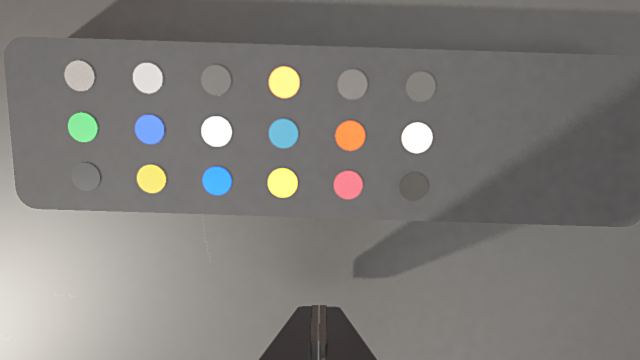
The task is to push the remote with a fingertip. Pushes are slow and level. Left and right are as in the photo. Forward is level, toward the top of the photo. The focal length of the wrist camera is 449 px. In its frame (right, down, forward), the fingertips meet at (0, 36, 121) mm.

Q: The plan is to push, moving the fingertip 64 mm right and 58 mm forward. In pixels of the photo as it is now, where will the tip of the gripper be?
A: (577, 93)

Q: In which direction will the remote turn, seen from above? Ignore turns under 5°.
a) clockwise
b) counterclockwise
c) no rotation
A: b
